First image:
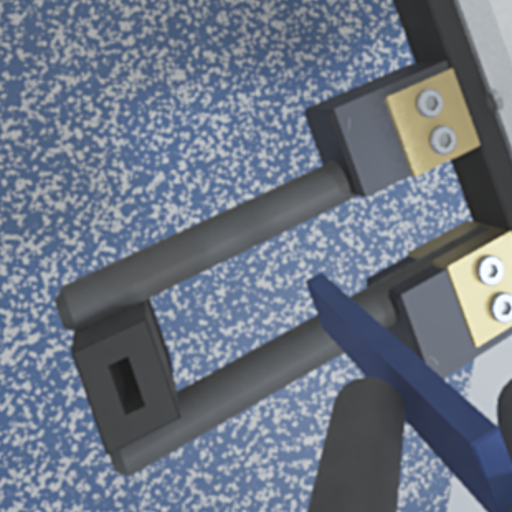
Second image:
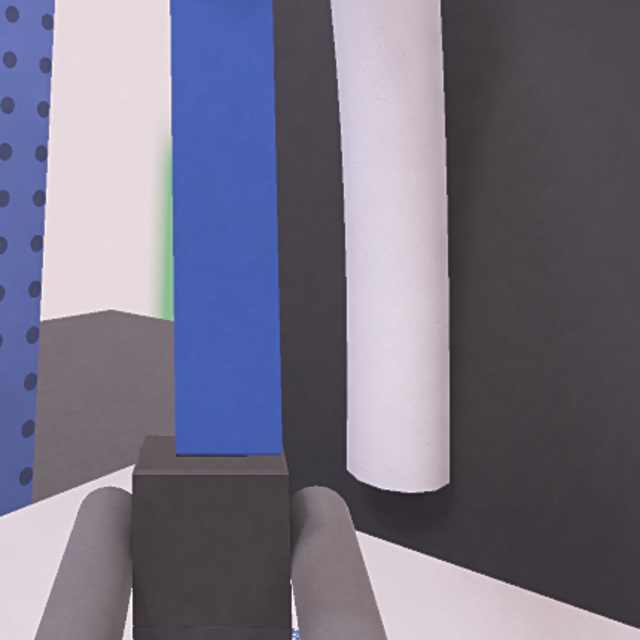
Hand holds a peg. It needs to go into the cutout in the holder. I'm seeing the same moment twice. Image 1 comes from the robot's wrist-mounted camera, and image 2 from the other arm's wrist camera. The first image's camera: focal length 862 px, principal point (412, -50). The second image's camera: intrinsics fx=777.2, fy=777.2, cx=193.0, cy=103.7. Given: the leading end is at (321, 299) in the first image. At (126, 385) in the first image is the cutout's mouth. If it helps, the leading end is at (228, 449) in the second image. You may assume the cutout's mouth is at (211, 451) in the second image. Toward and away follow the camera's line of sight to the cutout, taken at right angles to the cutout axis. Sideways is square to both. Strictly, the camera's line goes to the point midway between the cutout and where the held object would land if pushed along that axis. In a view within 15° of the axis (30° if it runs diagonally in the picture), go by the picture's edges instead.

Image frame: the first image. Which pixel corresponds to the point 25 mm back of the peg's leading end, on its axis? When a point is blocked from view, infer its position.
(364, 342)
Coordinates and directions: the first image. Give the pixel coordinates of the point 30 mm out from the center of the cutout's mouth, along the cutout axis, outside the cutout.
(128, 463)
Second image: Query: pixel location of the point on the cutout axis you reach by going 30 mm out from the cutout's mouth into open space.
(207, 205)
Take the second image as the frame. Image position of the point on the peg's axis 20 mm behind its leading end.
(224, 202)
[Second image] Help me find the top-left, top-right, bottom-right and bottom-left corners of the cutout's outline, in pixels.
(176, 446), (246, 446), (247, 456), (174, 456)
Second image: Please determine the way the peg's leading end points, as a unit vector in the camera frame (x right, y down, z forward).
[0.01, 1.00, -0.07]
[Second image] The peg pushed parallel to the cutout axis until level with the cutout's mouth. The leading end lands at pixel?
(231, 598)
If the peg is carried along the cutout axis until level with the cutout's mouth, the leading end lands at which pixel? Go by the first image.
(307, 283)
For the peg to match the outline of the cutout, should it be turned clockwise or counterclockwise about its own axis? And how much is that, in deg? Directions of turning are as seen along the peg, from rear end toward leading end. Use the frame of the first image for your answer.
1° clockwise
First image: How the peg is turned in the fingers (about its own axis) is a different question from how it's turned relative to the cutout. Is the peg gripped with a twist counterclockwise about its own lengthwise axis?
yes
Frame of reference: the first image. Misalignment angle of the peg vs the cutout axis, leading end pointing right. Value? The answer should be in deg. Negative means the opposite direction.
-1
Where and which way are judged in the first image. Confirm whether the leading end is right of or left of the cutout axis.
right
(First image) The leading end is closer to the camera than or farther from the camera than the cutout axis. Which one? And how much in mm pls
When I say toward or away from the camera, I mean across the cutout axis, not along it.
1.4 mm closer
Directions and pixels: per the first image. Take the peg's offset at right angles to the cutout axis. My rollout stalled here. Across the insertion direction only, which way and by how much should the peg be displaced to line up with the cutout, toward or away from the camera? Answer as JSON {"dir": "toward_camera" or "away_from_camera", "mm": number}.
{"dir": "away_from_camera", "mm": 1.4}
